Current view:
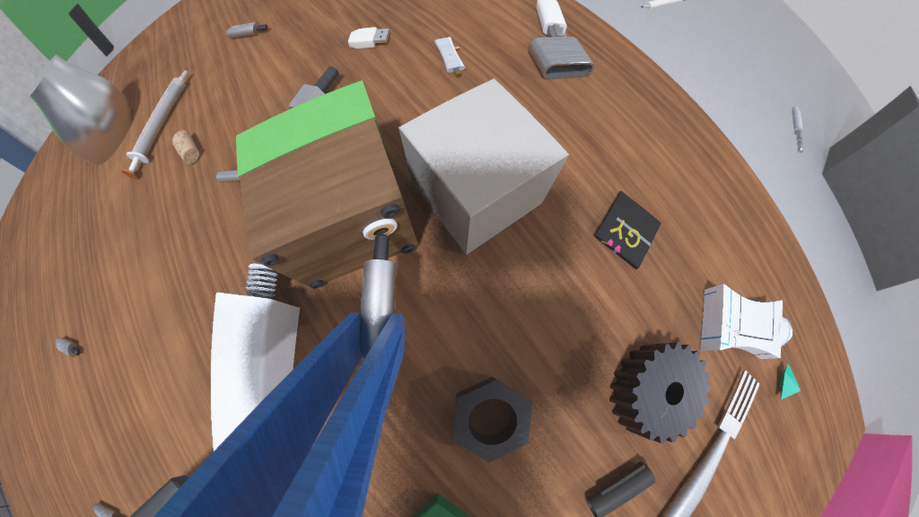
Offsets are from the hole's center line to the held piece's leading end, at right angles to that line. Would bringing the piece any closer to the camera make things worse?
Yes
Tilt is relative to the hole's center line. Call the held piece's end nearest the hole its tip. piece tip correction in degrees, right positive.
-22
